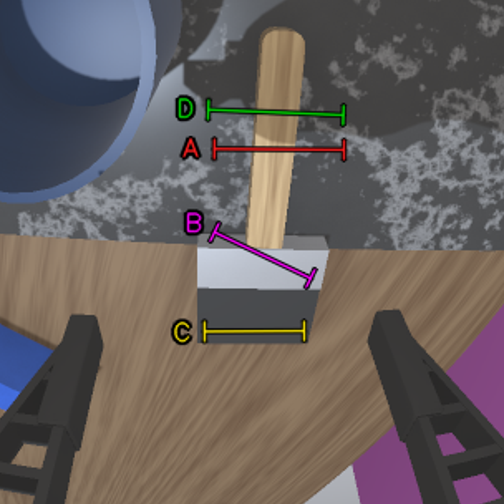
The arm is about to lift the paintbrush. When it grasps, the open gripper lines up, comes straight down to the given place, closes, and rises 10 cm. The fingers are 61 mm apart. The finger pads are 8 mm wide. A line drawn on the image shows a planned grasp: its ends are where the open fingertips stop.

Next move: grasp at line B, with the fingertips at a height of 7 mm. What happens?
A finger hits the paintbrush on the way in.
